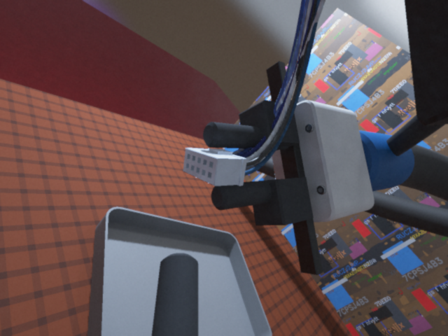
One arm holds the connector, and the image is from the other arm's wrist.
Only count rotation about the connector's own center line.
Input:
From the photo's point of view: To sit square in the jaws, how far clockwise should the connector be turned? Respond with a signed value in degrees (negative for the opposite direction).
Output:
-24

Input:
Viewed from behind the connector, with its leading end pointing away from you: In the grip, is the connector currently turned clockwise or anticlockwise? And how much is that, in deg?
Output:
24 degrees anticlockwise

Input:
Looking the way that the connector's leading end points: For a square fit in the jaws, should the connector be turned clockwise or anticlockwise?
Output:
clockwise

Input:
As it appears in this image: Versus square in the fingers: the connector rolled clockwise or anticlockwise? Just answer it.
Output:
clockwise
